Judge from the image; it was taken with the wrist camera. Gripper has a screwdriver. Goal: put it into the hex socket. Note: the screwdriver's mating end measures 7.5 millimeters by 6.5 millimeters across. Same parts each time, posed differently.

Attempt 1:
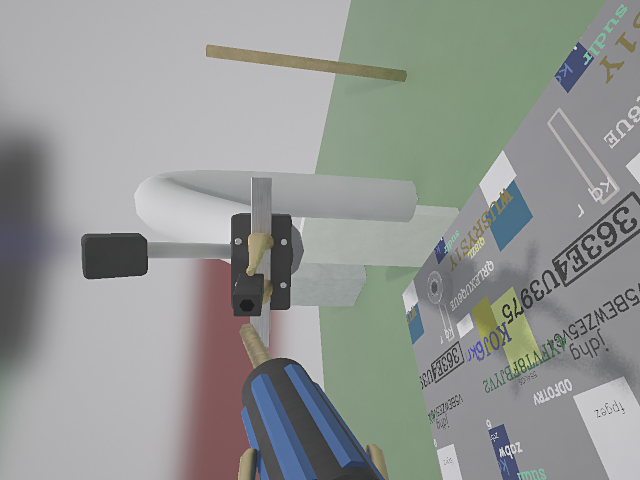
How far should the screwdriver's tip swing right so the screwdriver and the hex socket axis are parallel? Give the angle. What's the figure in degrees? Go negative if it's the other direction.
14
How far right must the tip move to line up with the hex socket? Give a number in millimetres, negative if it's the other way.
-2
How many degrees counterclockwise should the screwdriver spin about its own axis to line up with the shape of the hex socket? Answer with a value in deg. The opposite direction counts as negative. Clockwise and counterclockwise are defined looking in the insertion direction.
-2
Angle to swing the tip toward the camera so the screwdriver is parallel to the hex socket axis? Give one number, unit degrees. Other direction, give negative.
13
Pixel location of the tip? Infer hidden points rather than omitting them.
x=246, y=330
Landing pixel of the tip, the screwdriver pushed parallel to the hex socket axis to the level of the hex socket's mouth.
x=251, y=307

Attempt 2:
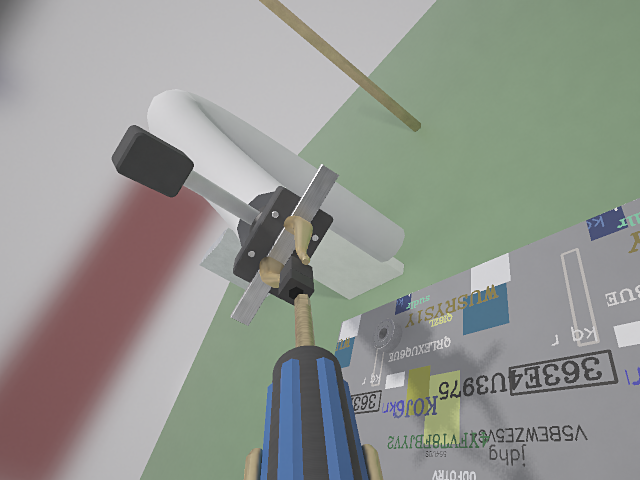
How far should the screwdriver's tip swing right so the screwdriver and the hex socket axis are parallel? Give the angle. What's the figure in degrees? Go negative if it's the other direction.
1
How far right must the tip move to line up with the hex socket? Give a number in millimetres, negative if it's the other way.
-3
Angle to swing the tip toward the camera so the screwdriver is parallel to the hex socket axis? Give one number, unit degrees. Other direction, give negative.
2
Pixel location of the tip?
x=302, y=299
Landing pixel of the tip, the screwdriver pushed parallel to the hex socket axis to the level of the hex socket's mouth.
x=302, y=290

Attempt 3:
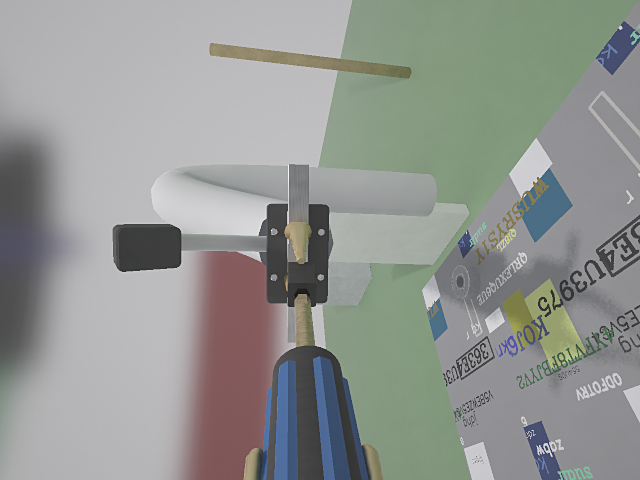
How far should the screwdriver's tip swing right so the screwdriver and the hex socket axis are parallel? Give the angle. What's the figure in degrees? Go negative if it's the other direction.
0
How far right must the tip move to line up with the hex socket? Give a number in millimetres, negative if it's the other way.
0
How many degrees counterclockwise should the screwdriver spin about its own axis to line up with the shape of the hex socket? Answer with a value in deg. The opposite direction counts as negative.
0
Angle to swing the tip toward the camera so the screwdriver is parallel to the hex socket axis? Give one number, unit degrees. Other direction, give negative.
0
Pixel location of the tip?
x=302, y=299
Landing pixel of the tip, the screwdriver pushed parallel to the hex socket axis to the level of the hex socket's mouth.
x=302, y=295

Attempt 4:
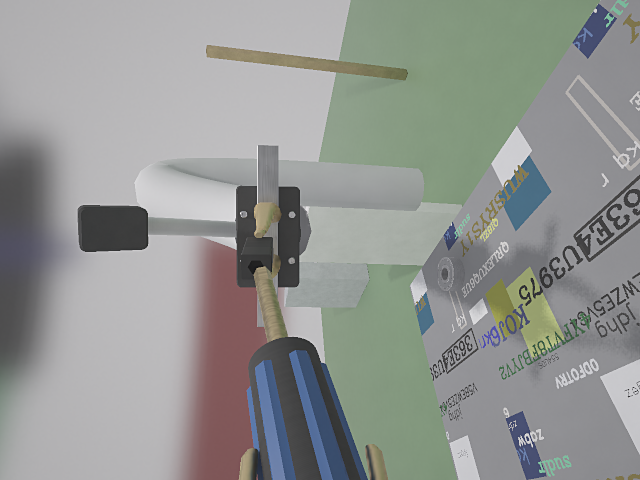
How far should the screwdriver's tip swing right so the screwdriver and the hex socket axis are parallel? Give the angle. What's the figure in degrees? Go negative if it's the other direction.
13
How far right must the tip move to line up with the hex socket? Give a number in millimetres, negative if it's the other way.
-3
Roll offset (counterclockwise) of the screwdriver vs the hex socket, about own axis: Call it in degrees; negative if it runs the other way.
6
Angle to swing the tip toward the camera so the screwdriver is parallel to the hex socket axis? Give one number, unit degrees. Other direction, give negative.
-9
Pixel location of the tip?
x=261, y=272
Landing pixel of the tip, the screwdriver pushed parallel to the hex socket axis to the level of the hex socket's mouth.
x=263, y=263

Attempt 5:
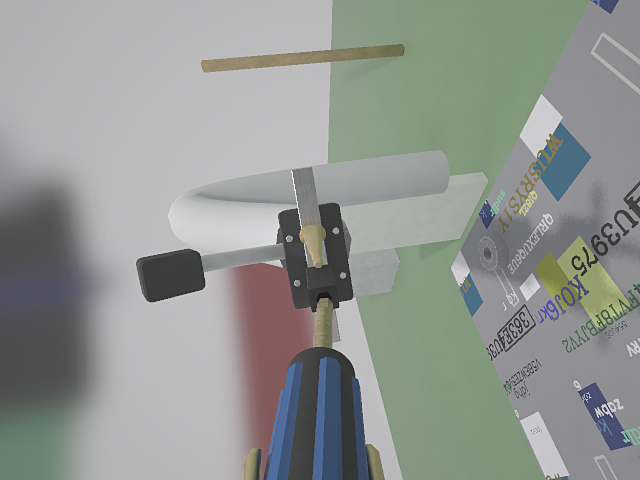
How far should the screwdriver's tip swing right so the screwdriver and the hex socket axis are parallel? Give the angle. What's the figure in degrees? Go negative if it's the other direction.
-6
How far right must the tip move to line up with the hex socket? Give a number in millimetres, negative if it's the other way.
0
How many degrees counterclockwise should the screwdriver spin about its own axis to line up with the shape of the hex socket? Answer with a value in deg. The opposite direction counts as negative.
2
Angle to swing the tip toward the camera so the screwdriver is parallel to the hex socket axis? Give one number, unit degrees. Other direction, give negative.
3
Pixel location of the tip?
x=324, y=303
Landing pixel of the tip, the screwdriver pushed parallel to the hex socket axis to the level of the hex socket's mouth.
x=324, y=298

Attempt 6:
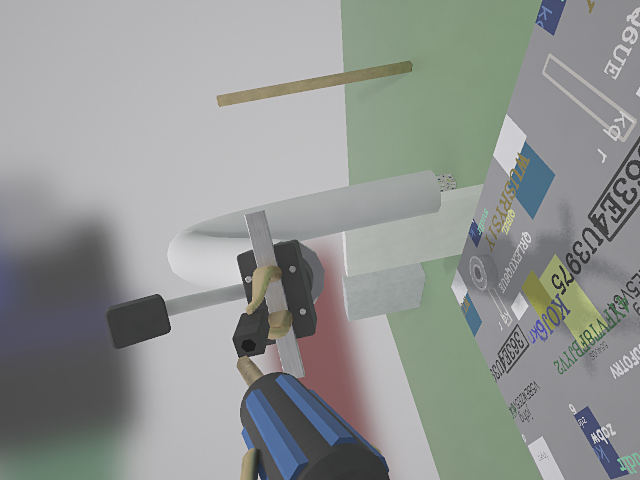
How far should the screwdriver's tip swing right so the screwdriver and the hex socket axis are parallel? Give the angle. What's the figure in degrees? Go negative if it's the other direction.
15
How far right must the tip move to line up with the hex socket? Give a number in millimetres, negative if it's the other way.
0
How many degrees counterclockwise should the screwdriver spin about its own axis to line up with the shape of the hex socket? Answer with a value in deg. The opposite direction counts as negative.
2
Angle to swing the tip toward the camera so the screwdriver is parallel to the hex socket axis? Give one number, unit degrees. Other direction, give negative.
23
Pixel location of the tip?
x=243, y=363
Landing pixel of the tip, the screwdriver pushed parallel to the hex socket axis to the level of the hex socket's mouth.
x=249, y=343

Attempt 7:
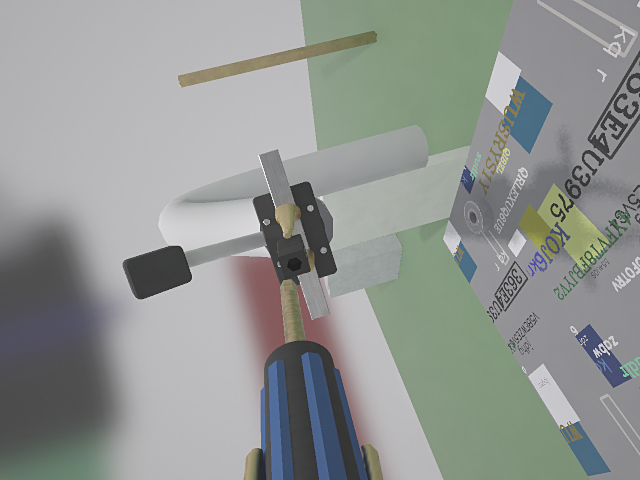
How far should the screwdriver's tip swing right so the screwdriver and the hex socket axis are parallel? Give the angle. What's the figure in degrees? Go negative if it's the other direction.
1
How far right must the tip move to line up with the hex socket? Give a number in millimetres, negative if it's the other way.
4
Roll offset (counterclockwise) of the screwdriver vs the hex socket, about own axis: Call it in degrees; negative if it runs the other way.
-11
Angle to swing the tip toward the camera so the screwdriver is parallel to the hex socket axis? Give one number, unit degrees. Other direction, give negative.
-6
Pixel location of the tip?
x=288, y=285
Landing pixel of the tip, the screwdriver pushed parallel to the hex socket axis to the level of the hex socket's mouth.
x=286, y=268

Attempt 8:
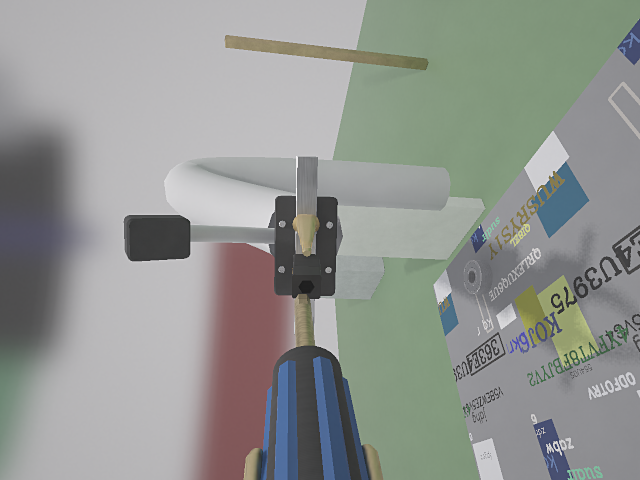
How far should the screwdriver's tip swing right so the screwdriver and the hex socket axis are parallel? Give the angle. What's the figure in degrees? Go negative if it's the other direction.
2
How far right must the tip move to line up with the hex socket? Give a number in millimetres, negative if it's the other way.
2
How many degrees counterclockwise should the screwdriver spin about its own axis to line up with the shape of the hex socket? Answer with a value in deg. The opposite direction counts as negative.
0
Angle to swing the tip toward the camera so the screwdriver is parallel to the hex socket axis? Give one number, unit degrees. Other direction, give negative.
1
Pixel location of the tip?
x=302, y=299
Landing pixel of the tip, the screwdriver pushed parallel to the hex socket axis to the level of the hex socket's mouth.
x=302, y=293
